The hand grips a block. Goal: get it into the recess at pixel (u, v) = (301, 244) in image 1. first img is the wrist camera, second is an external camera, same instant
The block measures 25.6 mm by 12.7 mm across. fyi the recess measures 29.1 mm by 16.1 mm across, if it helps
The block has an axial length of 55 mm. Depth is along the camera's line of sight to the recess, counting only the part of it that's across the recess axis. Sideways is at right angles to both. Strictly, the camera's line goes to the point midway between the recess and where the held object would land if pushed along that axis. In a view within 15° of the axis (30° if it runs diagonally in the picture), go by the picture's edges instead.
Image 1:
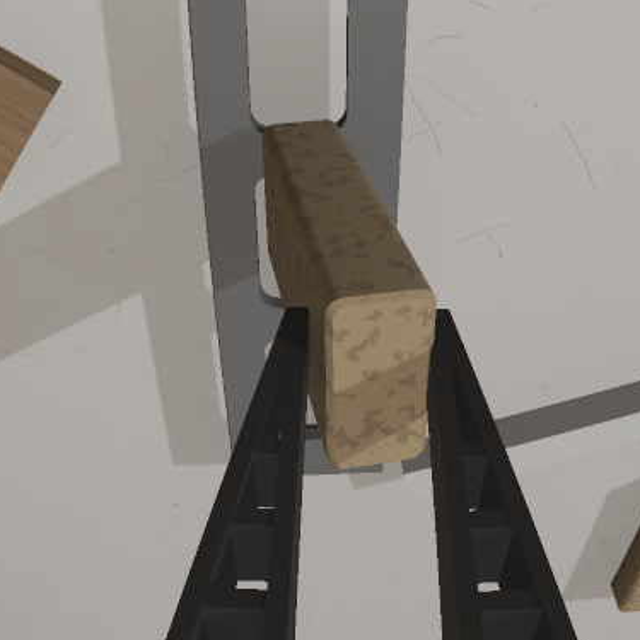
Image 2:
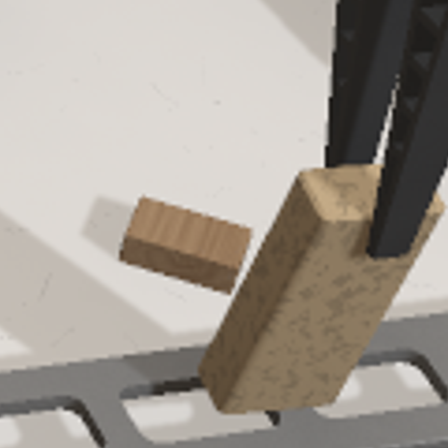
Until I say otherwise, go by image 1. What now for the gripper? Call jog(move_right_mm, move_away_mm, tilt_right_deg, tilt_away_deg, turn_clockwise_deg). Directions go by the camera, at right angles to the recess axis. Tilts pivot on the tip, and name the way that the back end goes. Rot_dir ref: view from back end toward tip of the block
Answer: jog(-0.4, 12.9, -9, 3, 0)
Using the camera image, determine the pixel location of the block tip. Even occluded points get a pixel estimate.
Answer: [301, 190]
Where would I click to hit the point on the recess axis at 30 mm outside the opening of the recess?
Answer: [305, 349]
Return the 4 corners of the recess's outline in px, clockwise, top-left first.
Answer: [253, 174], [346, 172], [344, 306], [261, 309]
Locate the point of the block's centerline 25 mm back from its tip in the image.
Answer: [330, 262]
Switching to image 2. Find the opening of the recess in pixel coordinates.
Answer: [200, 406]
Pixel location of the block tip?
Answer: [265, 387]
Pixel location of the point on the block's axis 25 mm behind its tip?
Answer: [312, 300]
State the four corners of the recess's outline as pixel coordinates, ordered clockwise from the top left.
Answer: [113, 388], [250, 369], [287, 425], [147, 445]
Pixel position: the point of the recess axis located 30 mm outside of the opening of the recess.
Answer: [236, 286]
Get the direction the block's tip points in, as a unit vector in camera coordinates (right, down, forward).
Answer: [-0.17, 0.64, 0.75]
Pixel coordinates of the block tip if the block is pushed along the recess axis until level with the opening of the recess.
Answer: [261, 399]
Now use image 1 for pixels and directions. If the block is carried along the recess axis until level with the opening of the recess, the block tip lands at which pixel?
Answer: [300, 181]
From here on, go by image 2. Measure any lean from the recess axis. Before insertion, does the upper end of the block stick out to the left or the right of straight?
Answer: right
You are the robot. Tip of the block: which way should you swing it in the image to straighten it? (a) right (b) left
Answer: a
